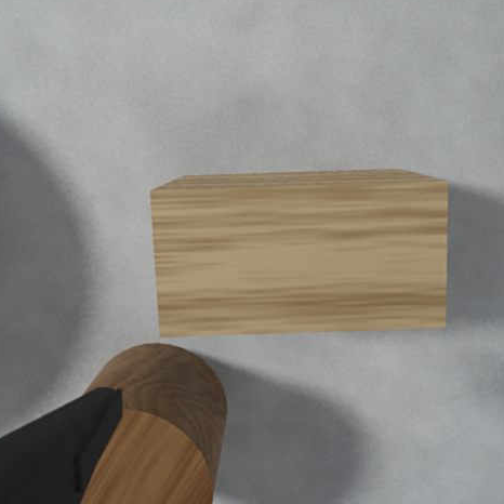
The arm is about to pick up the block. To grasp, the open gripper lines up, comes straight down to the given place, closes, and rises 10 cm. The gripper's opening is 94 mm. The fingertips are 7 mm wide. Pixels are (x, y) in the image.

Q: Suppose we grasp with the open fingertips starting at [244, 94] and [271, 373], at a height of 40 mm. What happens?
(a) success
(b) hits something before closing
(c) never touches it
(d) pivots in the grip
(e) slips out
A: a
